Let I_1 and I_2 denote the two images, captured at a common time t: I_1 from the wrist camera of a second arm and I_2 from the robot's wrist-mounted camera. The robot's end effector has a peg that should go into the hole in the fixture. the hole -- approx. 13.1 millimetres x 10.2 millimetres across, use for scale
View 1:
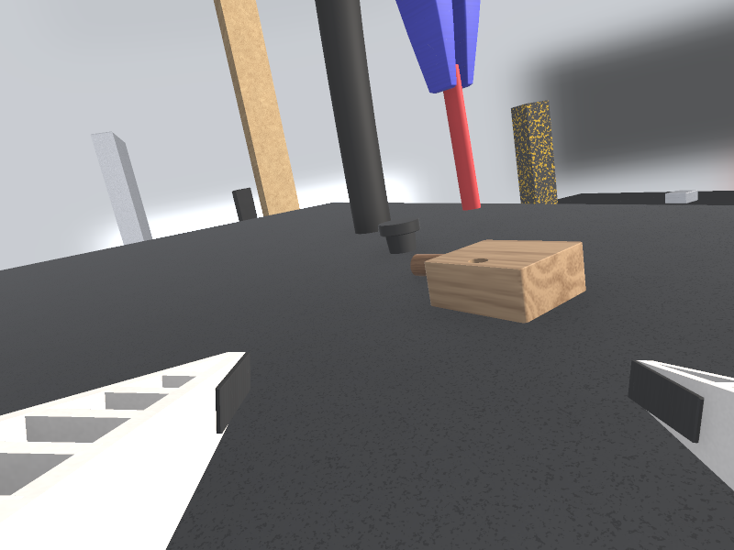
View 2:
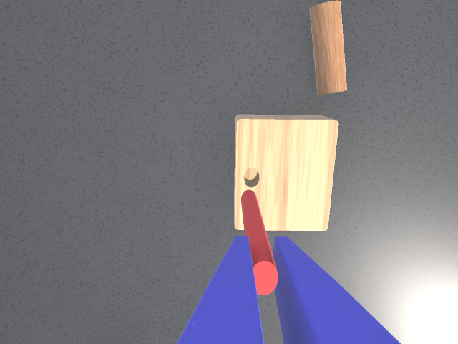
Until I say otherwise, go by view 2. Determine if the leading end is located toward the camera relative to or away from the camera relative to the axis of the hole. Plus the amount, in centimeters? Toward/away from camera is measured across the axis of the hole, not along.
away, 0.25 cm
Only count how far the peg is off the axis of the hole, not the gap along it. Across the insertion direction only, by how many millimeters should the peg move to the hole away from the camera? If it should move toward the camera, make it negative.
-2.5 mm
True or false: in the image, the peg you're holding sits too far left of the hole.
True
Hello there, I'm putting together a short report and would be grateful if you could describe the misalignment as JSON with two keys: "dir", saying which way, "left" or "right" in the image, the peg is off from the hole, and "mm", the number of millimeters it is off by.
{"dir": "left", "mm": 4.0}
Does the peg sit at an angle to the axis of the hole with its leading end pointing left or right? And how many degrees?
left, 0.6°
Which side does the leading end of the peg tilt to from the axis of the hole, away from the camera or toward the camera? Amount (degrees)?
away, 2.4°
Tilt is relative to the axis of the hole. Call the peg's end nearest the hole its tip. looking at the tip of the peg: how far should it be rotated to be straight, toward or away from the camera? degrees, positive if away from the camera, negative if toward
-2.4°
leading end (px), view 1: (471, 208)
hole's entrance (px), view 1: (478, 260)
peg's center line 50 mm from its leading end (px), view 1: (457, 119)
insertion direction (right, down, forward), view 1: [0.18, 0.96, 0.22]
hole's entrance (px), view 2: (251, 177)
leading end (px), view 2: (248, 199)
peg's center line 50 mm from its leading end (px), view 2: (256, 239)
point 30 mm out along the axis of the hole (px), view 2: (255, 192)
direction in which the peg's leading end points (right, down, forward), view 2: [0.00, -0.22, 0.98]
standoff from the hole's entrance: 3.20 cm
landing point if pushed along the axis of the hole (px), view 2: (246, 182)
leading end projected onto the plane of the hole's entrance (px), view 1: (478, 262)
